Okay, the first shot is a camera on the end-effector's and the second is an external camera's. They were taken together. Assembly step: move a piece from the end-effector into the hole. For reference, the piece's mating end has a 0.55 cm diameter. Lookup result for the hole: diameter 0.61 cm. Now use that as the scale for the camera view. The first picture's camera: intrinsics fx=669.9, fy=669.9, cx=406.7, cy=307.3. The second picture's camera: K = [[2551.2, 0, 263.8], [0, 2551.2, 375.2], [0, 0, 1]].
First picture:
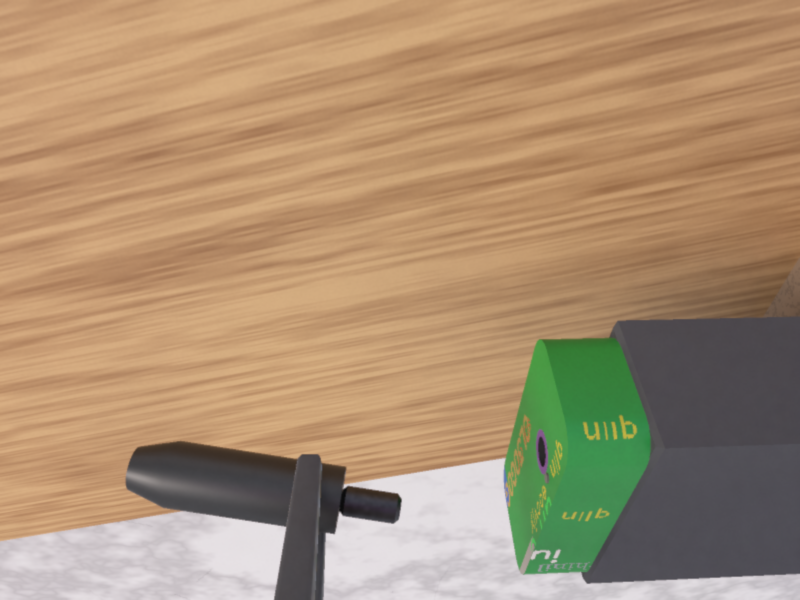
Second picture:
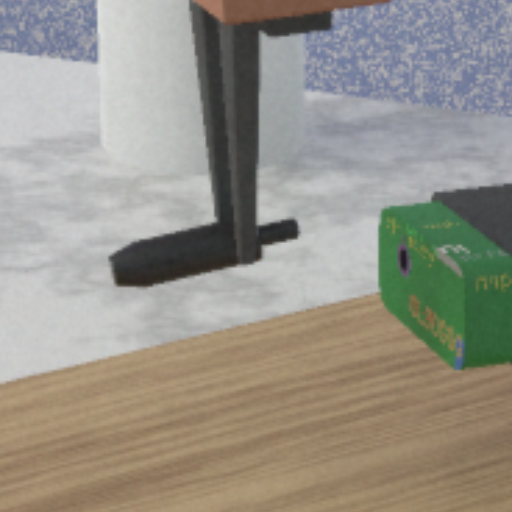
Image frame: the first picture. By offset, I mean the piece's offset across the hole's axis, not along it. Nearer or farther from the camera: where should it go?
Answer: farther

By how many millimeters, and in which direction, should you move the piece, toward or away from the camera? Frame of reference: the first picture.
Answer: 6.8 mm away from the camera

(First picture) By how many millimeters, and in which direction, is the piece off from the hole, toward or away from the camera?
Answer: 6.8 mm toward the camera

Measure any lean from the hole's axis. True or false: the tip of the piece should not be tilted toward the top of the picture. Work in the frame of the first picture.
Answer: False

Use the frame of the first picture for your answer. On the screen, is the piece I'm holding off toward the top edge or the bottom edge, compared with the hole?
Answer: bottom
